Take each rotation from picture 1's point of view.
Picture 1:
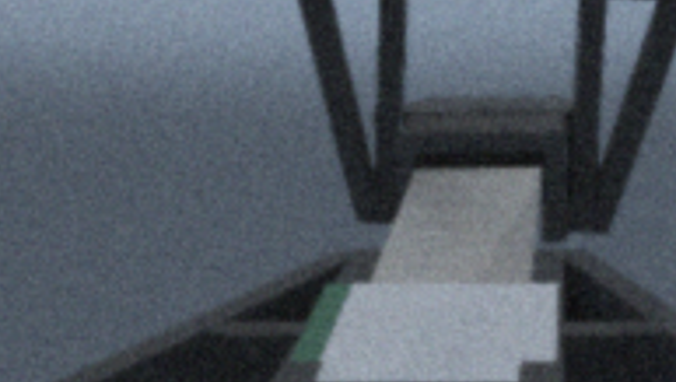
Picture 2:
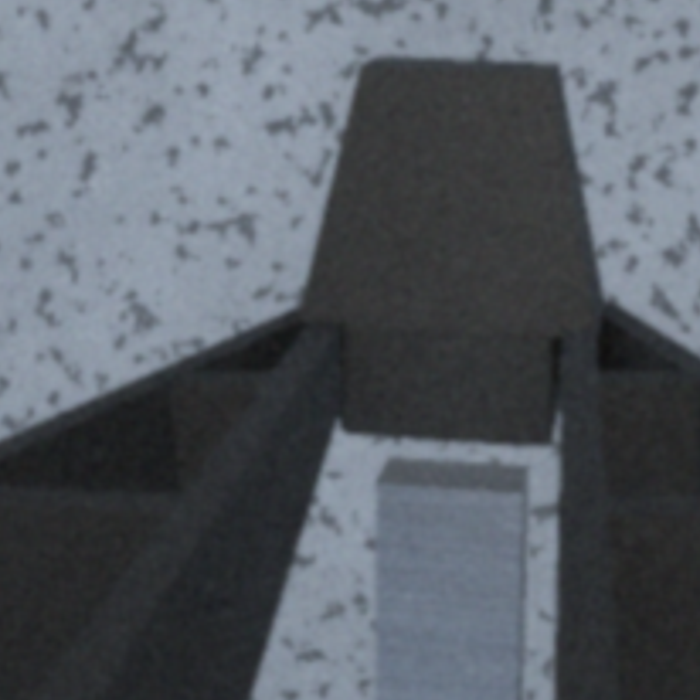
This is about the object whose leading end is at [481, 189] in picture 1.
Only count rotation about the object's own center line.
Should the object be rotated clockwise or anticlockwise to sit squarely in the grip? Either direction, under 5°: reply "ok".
ok

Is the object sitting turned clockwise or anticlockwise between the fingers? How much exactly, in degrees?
anticlockwise, 4°
